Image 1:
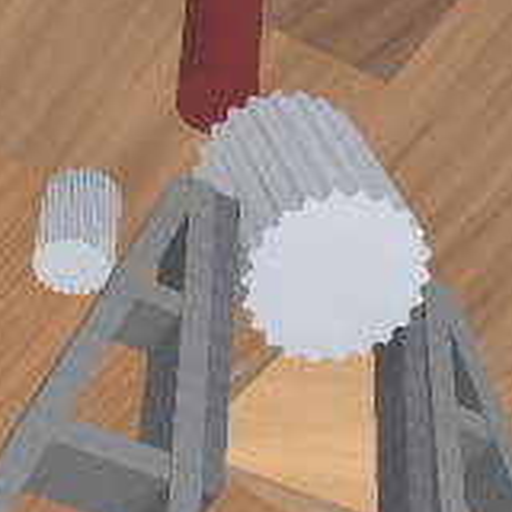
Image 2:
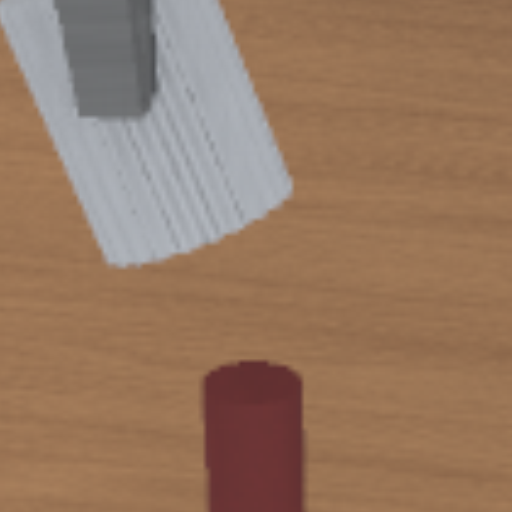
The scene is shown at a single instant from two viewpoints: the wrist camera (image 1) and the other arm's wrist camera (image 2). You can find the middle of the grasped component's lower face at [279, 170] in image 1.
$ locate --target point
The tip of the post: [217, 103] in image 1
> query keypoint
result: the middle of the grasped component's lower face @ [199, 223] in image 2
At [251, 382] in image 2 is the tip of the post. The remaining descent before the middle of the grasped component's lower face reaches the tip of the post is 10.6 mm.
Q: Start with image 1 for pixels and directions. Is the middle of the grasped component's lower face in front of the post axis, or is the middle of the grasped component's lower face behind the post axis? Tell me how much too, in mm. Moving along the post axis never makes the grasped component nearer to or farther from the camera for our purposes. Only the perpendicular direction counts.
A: In front, 2 mm
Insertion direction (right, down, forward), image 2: [-0.02, 0.85, 0.52]
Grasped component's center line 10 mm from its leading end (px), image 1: [307, 222]
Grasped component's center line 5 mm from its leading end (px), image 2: [173, 160]

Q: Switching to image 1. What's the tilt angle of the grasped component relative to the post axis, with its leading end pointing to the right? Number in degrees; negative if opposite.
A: -13
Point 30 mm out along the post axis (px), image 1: [198, 351]
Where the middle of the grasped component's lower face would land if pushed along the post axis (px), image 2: [206, 355]
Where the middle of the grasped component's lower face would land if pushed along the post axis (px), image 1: [281, 91]

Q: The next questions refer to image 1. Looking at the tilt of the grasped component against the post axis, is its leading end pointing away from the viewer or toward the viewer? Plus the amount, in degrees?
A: Away, 17°

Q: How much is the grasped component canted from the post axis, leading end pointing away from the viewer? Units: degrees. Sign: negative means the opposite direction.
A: 17

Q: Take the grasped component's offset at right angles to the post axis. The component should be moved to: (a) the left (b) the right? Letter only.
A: a

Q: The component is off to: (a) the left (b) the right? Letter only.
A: b

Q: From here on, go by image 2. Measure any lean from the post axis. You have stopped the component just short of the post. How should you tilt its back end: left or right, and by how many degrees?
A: Right, 20°
